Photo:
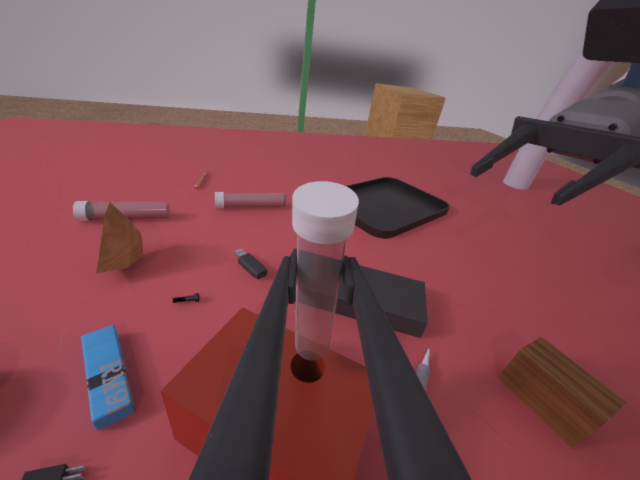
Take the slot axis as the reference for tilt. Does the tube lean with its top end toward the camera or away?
toward

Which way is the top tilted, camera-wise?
Toward the camera.

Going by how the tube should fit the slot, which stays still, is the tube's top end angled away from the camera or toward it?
The top end is angled 7 degrees toward the camera.

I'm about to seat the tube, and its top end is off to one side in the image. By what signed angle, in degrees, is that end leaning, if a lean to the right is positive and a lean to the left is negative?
-3°

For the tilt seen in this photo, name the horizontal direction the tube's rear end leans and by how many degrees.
Left, 3°

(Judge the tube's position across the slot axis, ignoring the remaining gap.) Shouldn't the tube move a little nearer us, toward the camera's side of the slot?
Yes
